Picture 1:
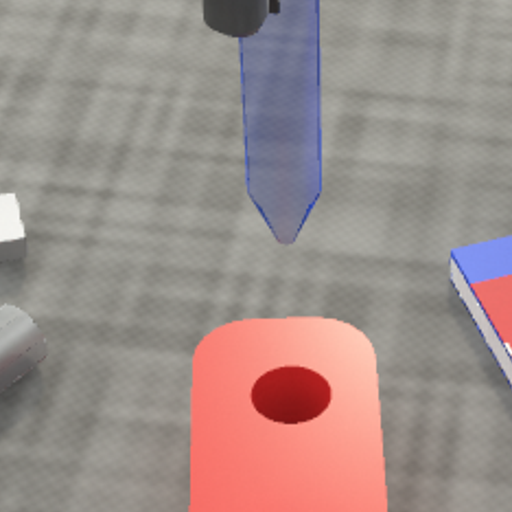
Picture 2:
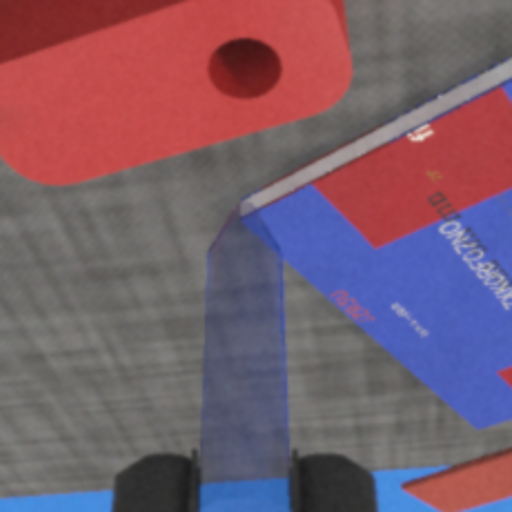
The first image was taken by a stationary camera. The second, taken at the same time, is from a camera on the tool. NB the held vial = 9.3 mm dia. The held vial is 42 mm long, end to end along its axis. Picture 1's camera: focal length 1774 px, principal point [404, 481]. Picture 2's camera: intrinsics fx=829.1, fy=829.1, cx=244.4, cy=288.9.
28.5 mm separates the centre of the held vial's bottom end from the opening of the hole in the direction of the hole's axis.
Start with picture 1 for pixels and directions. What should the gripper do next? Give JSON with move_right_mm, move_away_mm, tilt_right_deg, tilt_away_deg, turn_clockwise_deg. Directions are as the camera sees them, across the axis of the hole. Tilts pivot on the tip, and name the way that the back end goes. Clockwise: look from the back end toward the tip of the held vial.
{"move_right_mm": 0.0, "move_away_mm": 0.0, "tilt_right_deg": 0, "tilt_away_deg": 0, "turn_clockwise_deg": 0}

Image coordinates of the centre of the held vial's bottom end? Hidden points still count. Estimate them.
[286, 238]

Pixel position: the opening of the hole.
[291, 394]

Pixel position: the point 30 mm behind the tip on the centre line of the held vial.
[279, 39]

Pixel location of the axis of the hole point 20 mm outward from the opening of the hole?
[287, 287]

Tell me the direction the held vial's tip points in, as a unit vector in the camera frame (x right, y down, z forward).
[-0.02, 0.66, 0.75]

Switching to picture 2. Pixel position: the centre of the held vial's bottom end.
[244, 207]

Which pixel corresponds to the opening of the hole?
[244, 69]

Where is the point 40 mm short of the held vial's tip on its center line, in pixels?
[244, 496]

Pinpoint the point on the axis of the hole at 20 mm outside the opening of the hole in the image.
[244, 162]

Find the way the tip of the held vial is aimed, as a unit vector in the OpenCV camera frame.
[0.00, -0.79, 0.61]

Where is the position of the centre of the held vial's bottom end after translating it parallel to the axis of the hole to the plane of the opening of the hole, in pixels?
[244, 69]

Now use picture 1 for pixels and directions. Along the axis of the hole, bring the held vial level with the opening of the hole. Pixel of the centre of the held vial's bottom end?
[291, 394]
